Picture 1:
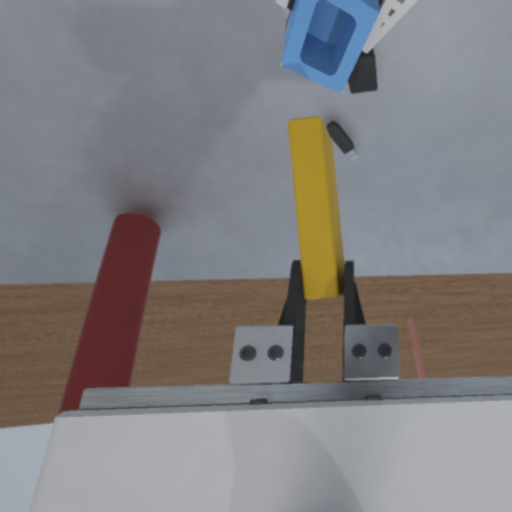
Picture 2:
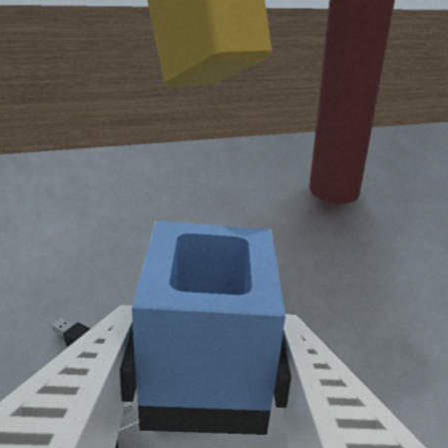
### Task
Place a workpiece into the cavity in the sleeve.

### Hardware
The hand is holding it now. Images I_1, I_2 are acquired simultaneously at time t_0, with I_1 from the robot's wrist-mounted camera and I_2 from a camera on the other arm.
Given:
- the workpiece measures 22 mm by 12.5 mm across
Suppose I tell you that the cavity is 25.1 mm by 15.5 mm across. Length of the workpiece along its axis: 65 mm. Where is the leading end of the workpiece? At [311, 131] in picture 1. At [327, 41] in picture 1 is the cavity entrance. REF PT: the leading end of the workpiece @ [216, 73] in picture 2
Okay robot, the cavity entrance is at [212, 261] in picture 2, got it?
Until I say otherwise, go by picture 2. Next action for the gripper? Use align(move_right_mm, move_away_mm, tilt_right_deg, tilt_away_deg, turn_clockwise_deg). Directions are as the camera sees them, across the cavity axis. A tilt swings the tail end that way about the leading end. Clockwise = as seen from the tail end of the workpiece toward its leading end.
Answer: align(0.8, -17.4, 14, -19, 34)
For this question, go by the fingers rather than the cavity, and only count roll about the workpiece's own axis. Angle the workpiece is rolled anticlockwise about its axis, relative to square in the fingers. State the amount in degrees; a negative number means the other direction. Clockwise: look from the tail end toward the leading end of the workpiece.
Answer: 8.3
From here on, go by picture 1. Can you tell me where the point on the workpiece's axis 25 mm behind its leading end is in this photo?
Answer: [317, 194]
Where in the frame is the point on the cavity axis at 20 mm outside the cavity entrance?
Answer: [325, 73]
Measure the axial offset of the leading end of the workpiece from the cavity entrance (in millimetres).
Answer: 30.7 mm
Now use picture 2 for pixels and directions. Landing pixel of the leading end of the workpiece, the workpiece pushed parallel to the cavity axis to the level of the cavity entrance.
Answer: [209, 225]
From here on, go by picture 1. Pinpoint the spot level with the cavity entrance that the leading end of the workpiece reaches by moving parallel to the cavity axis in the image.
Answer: [314, 80]
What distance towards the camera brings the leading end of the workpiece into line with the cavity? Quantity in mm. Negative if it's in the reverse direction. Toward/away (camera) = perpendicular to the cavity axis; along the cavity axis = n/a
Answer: 16.9
